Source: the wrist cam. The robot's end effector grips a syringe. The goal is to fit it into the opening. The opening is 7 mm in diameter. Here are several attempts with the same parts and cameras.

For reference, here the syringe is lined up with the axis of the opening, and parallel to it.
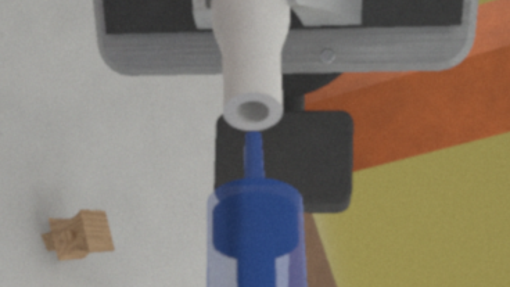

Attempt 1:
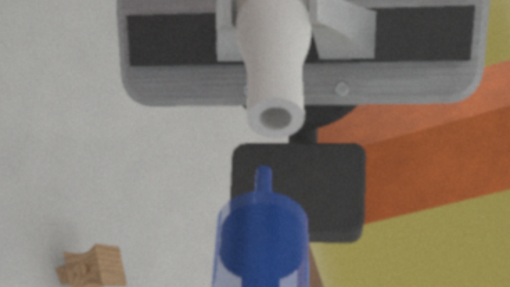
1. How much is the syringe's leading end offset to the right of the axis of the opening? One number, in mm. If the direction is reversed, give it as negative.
-2.7
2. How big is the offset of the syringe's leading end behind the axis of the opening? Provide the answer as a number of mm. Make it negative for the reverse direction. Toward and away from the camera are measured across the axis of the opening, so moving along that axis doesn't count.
6.0
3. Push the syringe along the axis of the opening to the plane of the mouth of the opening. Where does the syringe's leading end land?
[263, 138]
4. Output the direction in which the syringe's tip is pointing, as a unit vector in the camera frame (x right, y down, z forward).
[0.03, -0.80, 0.59]
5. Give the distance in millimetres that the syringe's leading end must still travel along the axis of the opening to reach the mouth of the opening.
9.2 mm

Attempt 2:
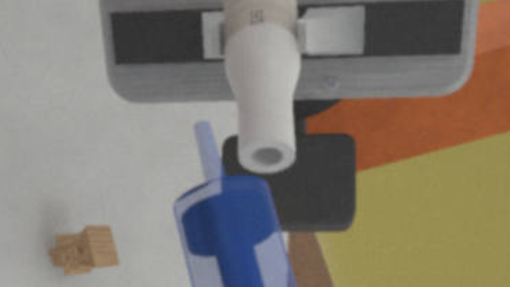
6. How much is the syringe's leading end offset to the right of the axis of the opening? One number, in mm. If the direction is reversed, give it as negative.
-13.2
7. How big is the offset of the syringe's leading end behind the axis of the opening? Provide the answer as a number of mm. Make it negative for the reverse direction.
-15.2
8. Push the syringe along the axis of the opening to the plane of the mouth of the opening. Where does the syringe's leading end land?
[201, 113]
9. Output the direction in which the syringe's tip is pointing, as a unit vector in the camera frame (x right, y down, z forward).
[-0.25, -0.94, 0.22]
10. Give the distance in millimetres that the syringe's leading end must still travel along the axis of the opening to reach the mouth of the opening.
2.7 mm

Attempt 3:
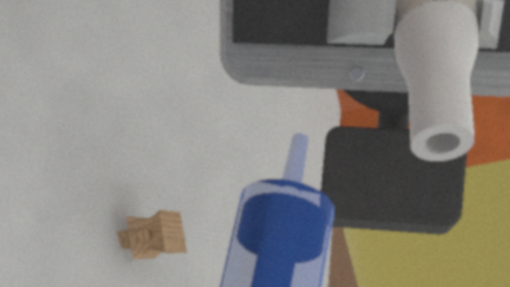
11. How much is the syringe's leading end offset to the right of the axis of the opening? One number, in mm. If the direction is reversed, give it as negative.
-28.1
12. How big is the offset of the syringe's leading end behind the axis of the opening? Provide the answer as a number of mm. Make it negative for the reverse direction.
-5.0
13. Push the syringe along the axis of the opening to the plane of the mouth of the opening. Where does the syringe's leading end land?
[300, 136]
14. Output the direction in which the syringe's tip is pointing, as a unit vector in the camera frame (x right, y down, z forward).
[0.19, -0.91, 0.36]
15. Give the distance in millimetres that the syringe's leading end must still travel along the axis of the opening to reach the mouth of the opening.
0.4 mm

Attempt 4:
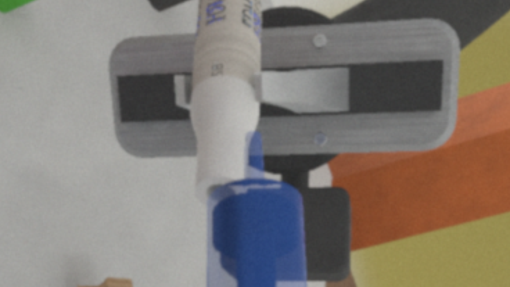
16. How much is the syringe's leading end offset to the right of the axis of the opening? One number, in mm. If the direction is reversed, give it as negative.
6.6
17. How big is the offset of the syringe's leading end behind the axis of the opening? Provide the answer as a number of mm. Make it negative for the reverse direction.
-22.5
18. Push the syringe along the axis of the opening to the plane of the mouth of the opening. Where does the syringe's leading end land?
[253, 127]
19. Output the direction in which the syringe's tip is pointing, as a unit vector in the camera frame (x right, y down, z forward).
[-0.02, -0.93, 0.37]
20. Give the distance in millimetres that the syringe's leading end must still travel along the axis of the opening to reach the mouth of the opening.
2.3 mm

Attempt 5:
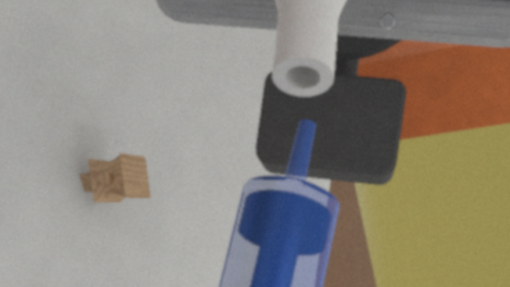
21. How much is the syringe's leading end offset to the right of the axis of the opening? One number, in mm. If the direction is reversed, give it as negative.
1.7
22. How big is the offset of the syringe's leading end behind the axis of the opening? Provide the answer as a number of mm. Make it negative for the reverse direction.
-0.5
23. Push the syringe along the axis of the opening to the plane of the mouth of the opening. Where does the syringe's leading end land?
[311, 76]
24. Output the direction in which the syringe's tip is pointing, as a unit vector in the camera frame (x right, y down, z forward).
[0.22, -0.95, 0.23]
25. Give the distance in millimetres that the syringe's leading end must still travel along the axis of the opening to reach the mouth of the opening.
11.0 mm

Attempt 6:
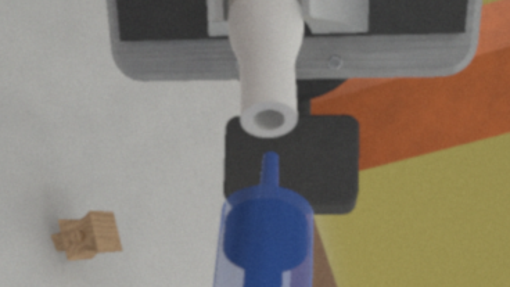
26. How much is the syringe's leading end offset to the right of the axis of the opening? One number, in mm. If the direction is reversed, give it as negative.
0.2
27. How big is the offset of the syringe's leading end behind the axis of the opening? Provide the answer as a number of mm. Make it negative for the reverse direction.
0.1
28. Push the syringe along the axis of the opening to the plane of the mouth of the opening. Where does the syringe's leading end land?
[269, 120]
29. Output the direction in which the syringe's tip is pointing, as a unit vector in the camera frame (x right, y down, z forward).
[0.06, -0.86, 0.51]
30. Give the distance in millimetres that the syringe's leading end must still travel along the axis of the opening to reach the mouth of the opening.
9.4 mm
